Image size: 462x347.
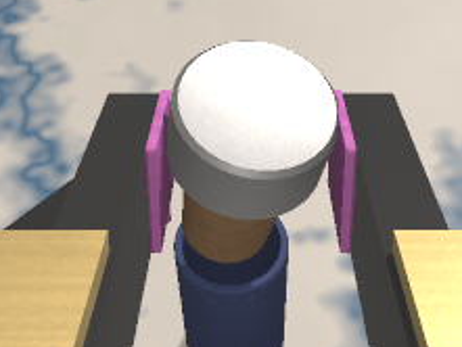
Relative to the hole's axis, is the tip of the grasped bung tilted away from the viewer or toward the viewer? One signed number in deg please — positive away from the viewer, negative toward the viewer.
6
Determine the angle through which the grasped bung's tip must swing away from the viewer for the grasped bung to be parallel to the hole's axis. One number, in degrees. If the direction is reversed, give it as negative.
-6
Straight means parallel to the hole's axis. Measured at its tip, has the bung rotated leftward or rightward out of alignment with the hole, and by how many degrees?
Leftward, 9°
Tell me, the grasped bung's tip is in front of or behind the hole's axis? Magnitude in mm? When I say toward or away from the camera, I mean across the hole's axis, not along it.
In front, 0.8 mm
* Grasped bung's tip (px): [225, 223]
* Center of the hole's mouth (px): [231, 242]
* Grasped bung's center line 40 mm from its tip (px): [257, 103]
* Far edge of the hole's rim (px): [229, 202]
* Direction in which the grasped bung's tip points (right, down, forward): [-0.16, 0.56, 0.81]
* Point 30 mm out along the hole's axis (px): [227, 150]
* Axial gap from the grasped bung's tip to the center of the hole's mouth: 8.2 mm
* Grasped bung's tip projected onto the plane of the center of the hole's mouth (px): [226, 245]
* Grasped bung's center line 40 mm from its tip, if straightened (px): [218, 82]
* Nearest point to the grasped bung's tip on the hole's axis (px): [230, 219]
